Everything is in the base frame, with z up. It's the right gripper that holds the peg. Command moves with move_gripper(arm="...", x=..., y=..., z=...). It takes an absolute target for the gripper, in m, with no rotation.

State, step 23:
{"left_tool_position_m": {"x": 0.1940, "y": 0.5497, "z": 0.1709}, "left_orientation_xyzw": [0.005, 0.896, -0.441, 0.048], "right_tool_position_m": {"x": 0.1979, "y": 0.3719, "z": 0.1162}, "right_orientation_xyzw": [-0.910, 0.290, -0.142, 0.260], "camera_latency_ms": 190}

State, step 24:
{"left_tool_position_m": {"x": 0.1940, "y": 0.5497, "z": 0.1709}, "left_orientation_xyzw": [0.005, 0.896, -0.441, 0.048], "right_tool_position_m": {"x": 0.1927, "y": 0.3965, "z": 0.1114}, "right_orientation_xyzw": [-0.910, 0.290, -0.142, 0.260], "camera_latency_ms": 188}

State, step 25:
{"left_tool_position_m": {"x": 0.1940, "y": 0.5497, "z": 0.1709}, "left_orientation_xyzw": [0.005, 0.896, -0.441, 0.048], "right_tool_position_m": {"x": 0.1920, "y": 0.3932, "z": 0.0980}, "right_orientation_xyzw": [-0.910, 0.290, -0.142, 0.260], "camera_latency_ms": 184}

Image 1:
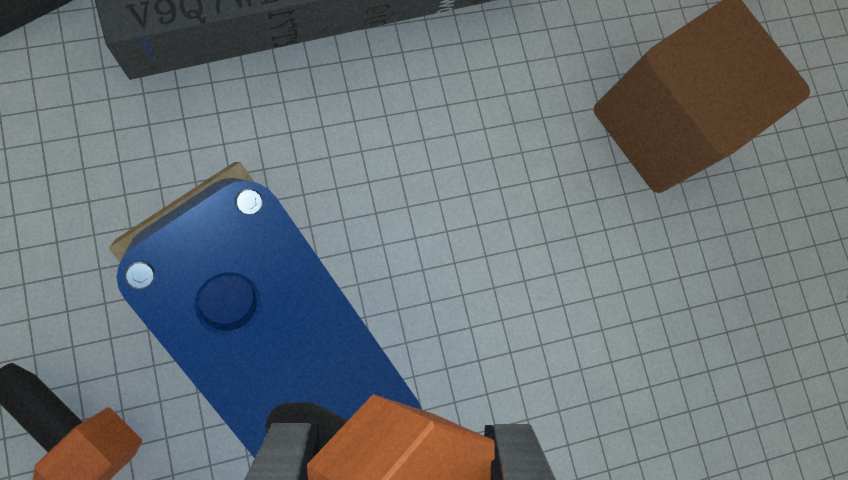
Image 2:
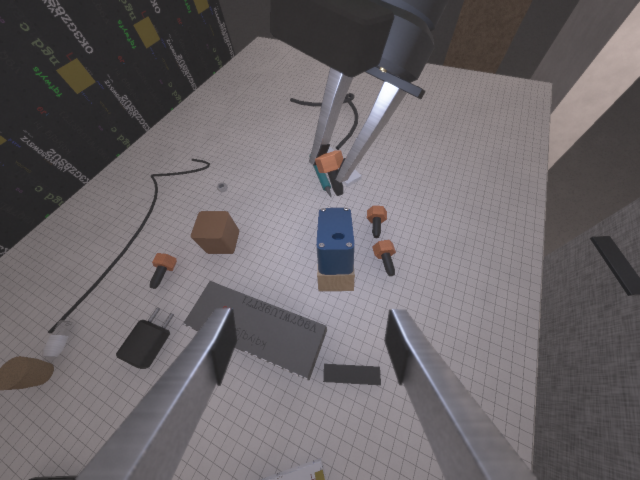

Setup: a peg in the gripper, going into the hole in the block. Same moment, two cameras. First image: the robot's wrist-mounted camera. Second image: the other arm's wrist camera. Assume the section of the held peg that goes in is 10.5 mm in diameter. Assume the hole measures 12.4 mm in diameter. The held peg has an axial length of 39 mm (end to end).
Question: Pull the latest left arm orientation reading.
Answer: [0.005, 0.896, -0.441, 0.048]

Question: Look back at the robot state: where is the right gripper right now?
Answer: {"x": 0.1920, "y": 0.3932, "z": 0.0980}
